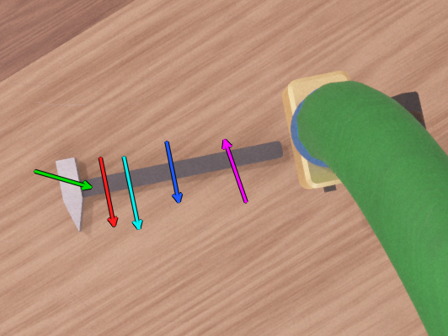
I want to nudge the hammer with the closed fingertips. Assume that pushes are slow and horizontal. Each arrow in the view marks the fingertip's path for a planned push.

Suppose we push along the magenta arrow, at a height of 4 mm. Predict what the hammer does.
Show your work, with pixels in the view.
The push goes from [245, 201] to [224, 140].
In the view, it goes mostly up.
The center of mass is at [89, 185].
The push's line passes right of the center of mass.
Pushing up, right of the center of mass, turns it counterclockwise.
Answer: It slides, and turns counterclockwise by about 15° (seen from above).
